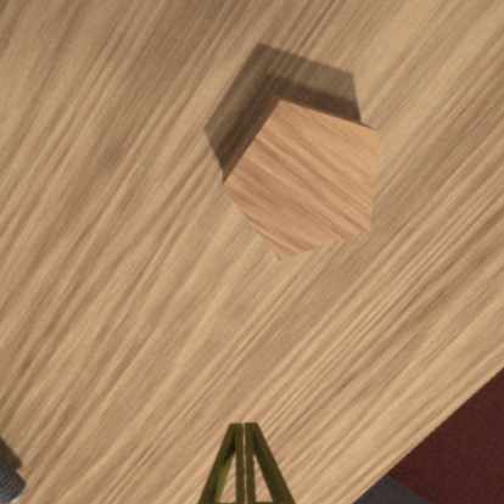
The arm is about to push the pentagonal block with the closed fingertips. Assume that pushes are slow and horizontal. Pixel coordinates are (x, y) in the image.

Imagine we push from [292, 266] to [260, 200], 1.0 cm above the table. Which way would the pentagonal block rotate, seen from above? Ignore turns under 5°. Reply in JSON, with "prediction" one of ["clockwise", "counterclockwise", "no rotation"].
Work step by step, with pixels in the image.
In the image, it goes mostly up.
The center of mass is at [301, 176].
The push's line passes left of the center of mass.
Pushing up, left of the center of mass, turns it clockwise.
Answer: {"prediction": "clockwise"}
